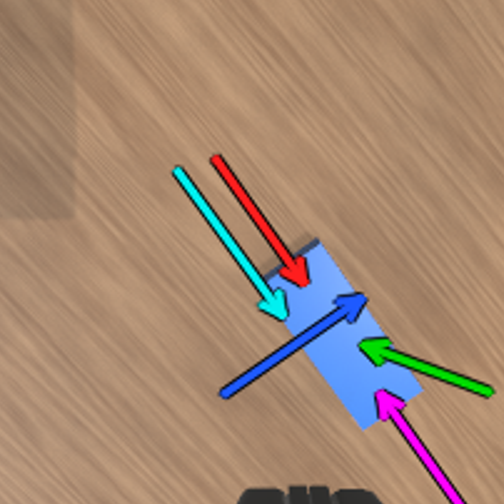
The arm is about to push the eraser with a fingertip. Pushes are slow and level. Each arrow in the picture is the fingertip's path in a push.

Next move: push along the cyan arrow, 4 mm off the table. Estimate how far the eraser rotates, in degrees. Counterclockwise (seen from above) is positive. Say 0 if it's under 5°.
14
